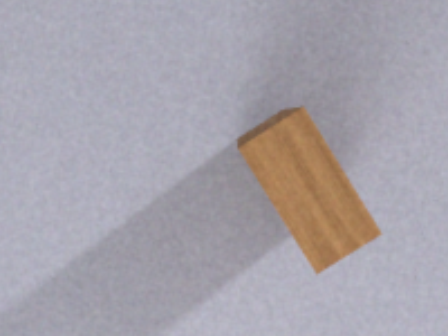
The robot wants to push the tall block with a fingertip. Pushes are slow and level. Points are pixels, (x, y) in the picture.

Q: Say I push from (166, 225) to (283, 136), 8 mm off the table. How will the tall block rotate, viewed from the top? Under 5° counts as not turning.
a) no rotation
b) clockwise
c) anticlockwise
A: b
